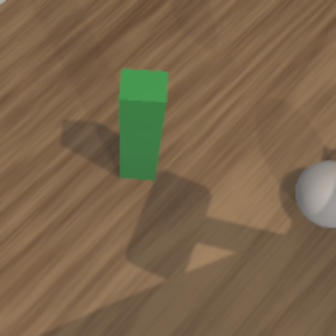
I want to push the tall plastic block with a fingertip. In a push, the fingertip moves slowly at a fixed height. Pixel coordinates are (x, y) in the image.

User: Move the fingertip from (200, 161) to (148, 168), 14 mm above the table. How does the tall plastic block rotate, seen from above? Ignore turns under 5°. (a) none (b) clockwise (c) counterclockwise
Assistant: b

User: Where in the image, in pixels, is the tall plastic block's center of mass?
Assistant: (140, 132)

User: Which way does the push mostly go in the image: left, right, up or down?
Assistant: left
